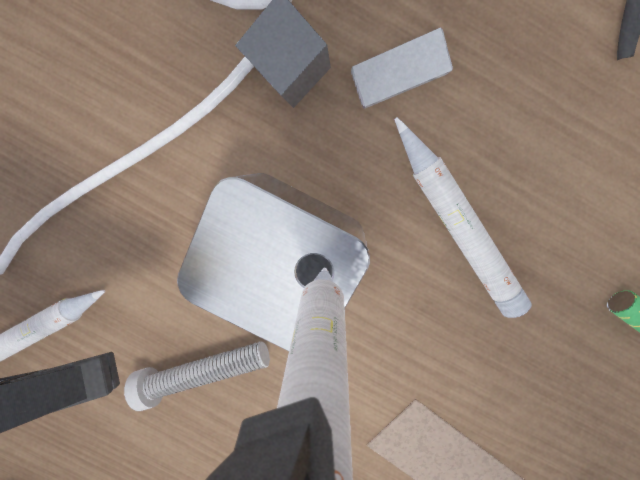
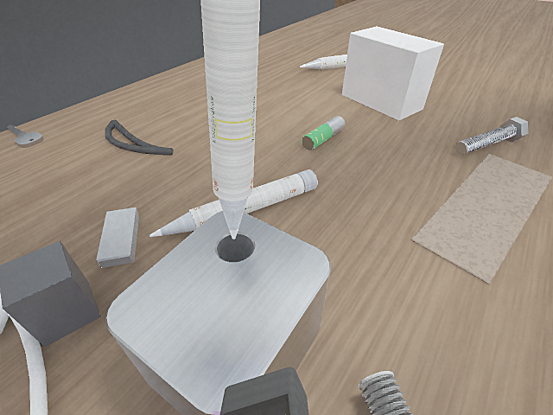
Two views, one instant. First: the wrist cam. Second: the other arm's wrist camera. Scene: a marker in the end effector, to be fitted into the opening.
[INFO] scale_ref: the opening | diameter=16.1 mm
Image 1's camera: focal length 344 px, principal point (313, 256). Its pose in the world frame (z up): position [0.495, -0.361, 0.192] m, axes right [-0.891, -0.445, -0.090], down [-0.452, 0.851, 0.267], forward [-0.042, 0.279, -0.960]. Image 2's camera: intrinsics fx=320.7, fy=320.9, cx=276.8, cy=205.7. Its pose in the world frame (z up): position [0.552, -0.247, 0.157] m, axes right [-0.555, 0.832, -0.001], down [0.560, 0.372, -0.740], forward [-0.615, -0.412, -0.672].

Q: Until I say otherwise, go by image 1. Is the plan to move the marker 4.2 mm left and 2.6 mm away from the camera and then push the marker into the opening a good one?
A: No. Swing the marker's rear end 3 degrees left and 4 degrees towards the camera, pivoting on its leading end. Then make that move, and guide it straight in.
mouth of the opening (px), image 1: (314, 272)
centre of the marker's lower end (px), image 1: (324, 269)
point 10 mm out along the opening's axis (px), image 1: (312, 280)
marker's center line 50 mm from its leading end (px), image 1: (319, 333)
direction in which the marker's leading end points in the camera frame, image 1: [0.06, -0.34, 0.94]
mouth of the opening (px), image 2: (235, 246)
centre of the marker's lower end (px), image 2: (233, 237)
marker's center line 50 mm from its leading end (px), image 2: (232, 138)
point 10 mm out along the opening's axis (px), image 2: (232, 230)
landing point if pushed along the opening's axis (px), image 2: (233, 238)
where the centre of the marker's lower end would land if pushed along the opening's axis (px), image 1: (324, 269)
